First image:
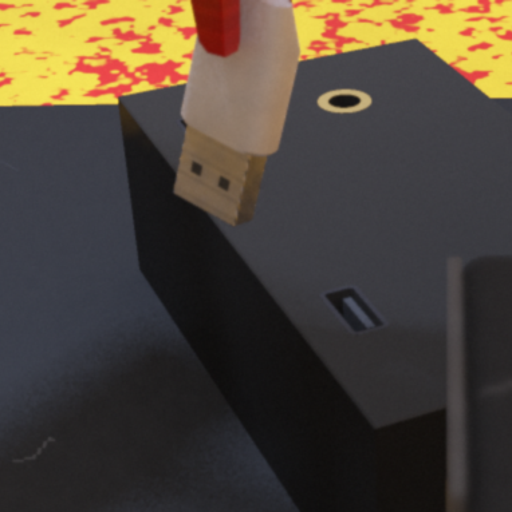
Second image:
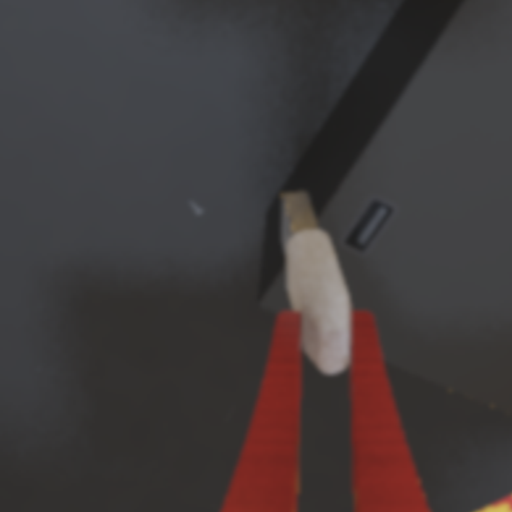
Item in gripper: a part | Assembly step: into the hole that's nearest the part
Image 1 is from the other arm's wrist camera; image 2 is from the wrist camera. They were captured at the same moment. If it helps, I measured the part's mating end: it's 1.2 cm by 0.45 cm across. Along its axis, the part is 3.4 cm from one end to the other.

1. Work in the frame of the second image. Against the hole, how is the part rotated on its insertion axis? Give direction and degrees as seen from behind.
Anticlockwise 30°

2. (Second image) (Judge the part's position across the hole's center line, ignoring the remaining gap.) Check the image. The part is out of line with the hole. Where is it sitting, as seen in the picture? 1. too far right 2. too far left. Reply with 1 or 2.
2

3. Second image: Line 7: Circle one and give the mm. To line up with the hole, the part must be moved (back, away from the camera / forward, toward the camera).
Back, away from the camera, 14.9 mm

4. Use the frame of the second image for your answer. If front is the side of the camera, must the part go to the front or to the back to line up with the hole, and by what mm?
To the back, 14.9 mm.

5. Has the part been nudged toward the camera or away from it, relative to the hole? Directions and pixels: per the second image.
Toward it

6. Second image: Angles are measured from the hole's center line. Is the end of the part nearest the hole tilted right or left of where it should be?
left

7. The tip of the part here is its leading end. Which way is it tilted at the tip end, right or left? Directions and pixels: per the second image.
left

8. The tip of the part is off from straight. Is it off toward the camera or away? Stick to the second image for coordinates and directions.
toward

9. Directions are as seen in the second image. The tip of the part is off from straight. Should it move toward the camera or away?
away
